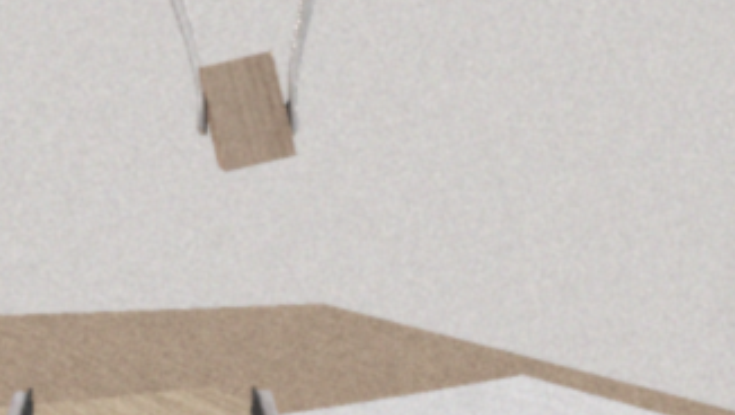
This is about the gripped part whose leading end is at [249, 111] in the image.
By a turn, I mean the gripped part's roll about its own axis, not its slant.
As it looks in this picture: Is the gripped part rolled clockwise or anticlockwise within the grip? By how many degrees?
14° anticlockwise
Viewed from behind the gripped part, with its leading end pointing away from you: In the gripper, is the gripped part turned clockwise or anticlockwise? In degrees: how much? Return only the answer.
14° clockwise
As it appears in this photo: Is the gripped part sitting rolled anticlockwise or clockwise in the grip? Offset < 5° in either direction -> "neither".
anticlockwise
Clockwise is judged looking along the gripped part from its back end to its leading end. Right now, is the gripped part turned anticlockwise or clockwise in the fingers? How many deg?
14° clockwise
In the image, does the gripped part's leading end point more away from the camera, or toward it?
toward
